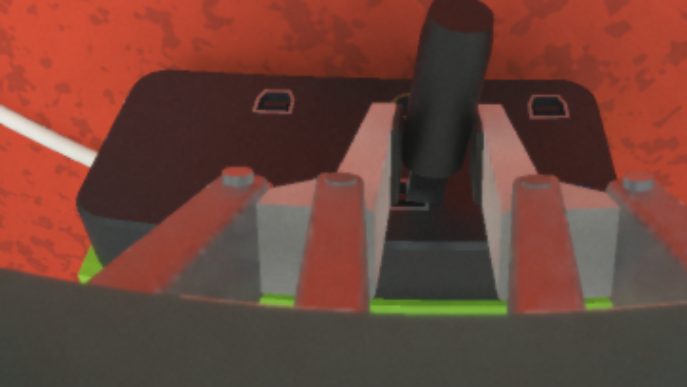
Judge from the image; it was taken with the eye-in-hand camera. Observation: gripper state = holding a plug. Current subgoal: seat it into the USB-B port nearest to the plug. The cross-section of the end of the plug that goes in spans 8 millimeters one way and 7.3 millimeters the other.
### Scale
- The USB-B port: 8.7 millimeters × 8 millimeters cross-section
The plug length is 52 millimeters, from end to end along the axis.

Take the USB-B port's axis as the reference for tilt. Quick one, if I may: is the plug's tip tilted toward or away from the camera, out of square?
Away
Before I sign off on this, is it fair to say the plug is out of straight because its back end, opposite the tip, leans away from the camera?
No
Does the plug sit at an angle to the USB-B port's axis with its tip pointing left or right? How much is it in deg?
7° left
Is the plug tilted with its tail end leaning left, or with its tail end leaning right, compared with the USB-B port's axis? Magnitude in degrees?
7° right
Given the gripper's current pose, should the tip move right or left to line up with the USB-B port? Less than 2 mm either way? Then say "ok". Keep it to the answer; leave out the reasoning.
Left
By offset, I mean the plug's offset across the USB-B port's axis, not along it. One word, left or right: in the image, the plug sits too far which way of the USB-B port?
right
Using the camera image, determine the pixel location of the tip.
(424, 190)
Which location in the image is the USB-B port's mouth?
(406, 194)
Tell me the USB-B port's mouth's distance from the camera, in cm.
17.5 cm
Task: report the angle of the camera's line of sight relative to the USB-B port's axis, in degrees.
44
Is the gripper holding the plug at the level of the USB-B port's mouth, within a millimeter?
Yes
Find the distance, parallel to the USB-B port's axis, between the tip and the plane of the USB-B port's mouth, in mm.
0.9 mm
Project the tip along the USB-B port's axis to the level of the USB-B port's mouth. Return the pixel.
(424, 193)
